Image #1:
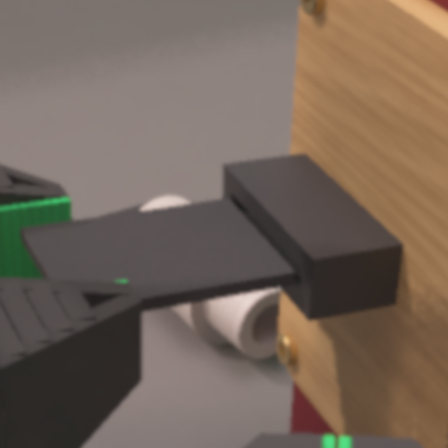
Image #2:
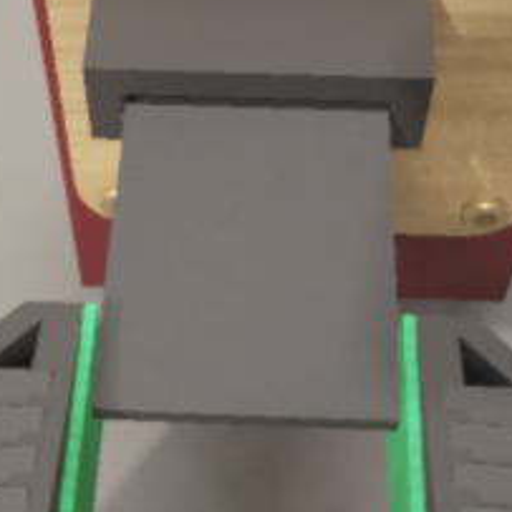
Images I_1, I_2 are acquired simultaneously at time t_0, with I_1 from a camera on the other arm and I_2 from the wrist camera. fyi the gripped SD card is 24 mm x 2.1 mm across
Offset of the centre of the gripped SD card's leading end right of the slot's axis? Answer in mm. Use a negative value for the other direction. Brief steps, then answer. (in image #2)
Leading end at x=256, y=114, slot at x=256, y=110
Gap along the axis ≈ 0.5 mm
Pushed straight in, it lands at x=256, y=110
Its miss has a component of 0.0 px left
Scale that way ≈ 10.84 px/mm
Offset = 0.0 / 10.84 = 0.0 mm
So: 0.0
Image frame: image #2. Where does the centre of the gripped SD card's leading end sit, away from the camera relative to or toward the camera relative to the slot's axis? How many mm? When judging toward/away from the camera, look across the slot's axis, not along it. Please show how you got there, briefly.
Image #2: leading end at x=256, y=114, slot at x=256, y=110
Image #1: leading end at x=260, y=239, slot at x=264, y=239
Let g be the gap along the axis, d the offset away from image #2's camera, and s the offset to the right in image #2
s ≈ 0.0 mm
In image #2 it looks 0.4 mm out along the axis: 0.74 g + 0.68 d = 0.4
In image #1 it looks 0.0 mm across the axis (down is positive): 0.87 d + 0.5 s = 0.0
Solving: g = 0.5 mm, d = 0.0 mm
So: 0.0 mm
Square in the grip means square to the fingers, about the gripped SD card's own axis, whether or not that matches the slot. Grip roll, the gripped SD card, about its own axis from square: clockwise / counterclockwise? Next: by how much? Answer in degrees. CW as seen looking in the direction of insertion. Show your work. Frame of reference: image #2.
Across its leading end, its midline runs from x=126, y=110 to x=387, y=118
Square in the fingers, that would run from x=126, y=110 to x=387, y=118
So it's rolled about 0°
So: 0°
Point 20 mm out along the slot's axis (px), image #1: x=132, y=260
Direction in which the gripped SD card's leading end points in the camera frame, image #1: [0.91, -0.21, 0.37]
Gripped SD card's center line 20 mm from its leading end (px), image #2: x=249, y=293
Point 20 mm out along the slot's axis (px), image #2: x=249, y=288
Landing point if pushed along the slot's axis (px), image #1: x=264, y=239
